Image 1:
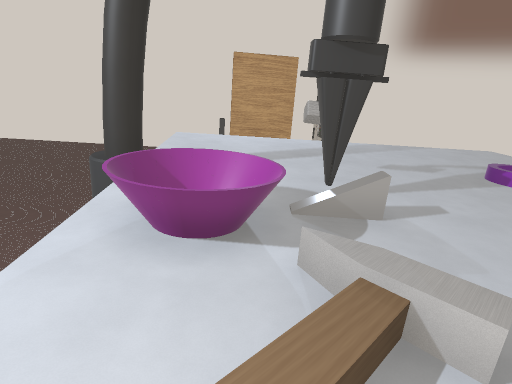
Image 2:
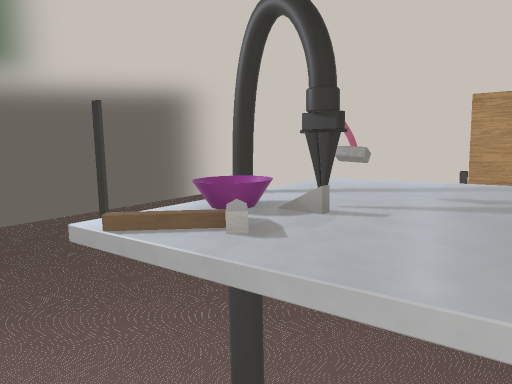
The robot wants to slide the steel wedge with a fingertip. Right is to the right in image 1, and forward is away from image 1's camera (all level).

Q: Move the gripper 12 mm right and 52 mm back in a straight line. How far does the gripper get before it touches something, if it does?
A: About 43 mm
